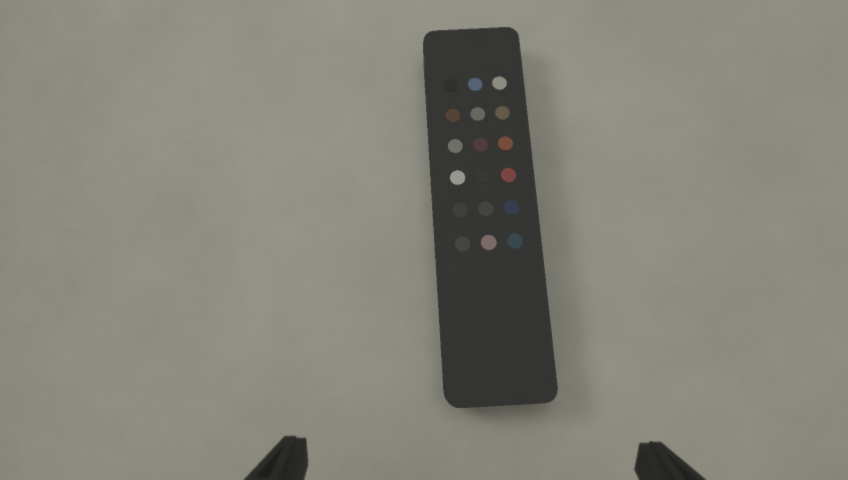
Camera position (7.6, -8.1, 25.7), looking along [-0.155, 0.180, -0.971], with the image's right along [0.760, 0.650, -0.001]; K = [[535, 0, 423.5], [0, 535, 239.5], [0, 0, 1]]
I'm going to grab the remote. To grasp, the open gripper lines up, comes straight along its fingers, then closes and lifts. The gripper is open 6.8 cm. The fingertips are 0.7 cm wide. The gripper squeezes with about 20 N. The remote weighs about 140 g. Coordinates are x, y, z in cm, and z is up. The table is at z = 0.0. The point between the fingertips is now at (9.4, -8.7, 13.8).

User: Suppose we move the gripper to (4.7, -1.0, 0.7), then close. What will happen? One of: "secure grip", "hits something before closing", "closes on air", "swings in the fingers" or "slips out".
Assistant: secure grip
